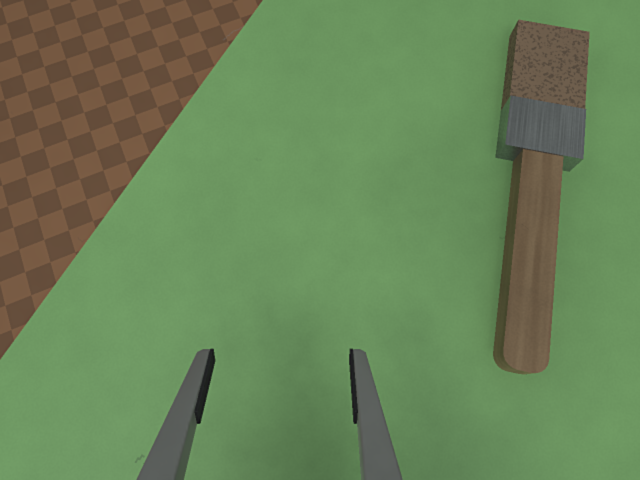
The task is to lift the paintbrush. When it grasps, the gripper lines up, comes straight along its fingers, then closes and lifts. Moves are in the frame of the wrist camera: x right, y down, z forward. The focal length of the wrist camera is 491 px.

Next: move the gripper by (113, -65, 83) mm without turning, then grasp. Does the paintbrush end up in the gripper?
Yes

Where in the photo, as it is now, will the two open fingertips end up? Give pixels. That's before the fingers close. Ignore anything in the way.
(508, 164) and (592, 165)

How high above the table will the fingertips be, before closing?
12 mm

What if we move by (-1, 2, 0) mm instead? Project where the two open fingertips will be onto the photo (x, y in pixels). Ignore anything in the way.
(209, 362) and (344, 362)

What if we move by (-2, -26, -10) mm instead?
(197, 260) and (342, 260)

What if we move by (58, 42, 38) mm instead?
(400, 447) and (505, 447)

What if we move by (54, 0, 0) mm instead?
(410, 354) and (545, 354)
